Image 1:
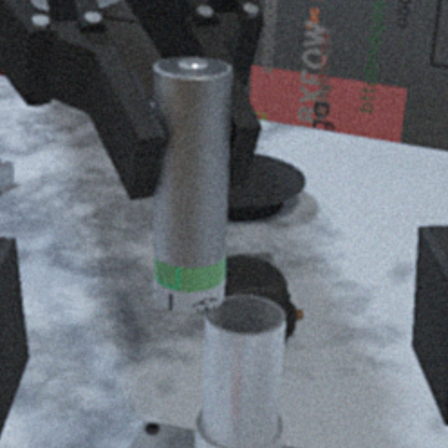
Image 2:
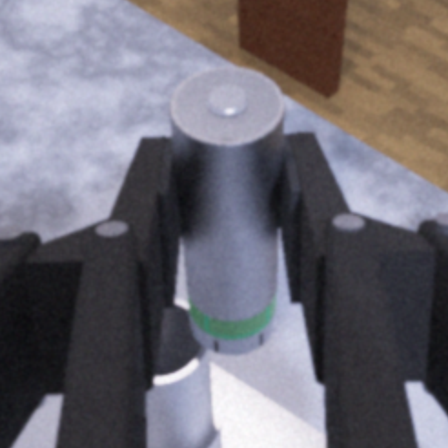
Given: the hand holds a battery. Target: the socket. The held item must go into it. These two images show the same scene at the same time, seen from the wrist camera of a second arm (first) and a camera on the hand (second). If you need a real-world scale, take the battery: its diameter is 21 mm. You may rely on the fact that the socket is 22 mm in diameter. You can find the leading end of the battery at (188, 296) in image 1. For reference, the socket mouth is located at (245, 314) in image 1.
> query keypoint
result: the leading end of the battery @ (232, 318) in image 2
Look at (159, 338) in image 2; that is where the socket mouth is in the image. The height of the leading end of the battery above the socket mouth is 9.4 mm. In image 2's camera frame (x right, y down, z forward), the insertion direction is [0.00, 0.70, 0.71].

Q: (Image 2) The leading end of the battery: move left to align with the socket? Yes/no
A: yes

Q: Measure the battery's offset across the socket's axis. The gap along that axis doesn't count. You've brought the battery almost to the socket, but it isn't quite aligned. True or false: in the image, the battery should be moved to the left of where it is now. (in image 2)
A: True
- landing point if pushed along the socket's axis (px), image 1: (188, 323)
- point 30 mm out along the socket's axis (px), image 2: (148, 265)
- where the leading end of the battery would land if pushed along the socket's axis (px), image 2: (233, 339)

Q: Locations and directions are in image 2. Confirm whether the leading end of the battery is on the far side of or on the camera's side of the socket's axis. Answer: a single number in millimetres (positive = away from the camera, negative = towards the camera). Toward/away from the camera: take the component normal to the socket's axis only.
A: -2.6

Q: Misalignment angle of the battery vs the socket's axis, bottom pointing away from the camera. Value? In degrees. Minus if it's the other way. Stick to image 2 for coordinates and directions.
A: 1

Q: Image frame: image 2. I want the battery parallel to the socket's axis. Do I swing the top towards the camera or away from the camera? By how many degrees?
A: 1° away
